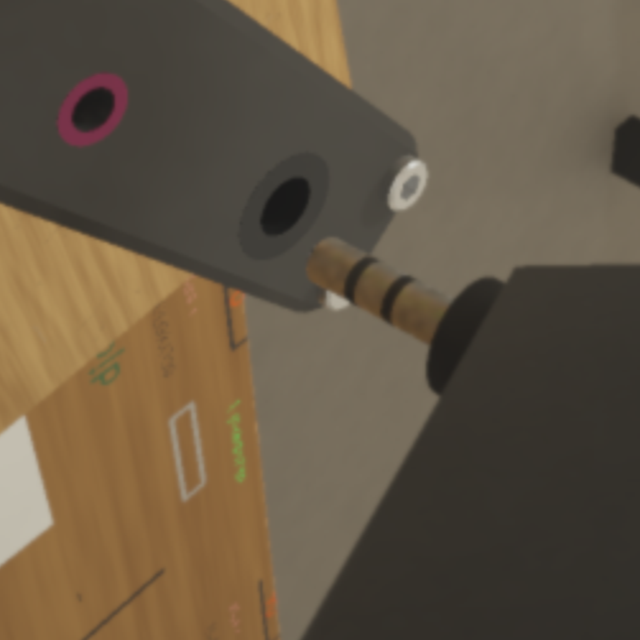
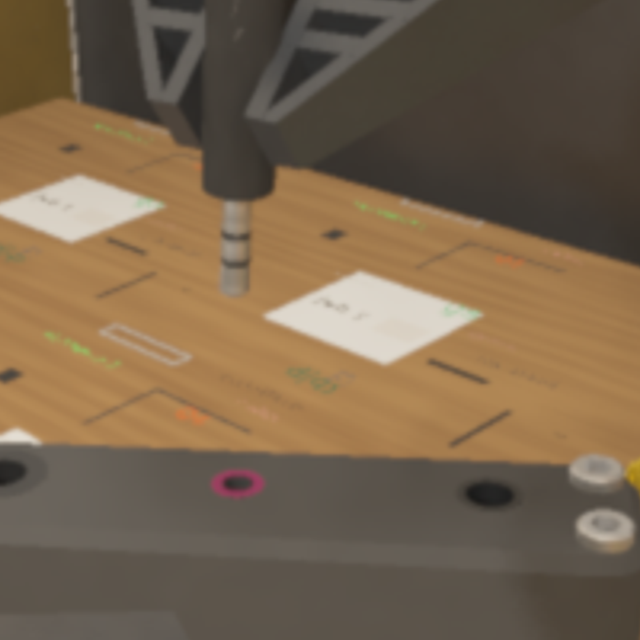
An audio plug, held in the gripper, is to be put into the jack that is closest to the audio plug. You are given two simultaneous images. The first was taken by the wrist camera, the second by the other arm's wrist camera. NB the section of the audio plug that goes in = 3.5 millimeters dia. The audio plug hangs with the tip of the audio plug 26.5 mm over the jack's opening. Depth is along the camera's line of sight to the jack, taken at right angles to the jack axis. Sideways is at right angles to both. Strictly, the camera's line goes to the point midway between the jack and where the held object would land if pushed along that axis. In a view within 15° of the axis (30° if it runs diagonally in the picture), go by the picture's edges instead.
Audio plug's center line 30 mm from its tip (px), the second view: [243, 51]
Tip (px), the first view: [319, 257]
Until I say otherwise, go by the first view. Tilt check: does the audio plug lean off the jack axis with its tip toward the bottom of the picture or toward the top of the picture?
Down
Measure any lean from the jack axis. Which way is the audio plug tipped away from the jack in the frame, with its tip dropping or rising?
dropping
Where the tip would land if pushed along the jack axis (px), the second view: [239, 484]
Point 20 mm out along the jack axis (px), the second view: [233, 341]
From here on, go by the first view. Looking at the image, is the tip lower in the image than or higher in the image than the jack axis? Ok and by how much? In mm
0 mm
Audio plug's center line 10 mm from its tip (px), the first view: [422, 312]
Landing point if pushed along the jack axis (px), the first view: [93, 106]
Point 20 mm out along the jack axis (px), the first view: [258, 219]
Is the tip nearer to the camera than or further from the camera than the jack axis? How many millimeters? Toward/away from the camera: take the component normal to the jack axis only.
0 mm
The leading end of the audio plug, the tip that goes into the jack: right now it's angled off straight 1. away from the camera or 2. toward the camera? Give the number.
1
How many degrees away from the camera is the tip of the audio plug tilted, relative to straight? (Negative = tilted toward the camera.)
4.3°
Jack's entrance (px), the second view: [237, 483]
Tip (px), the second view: [234, 293]
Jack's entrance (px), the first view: [93, 109]
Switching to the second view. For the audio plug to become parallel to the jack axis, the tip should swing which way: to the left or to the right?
Right
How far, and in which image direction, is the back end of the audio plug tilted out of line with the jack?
3.3° to the right
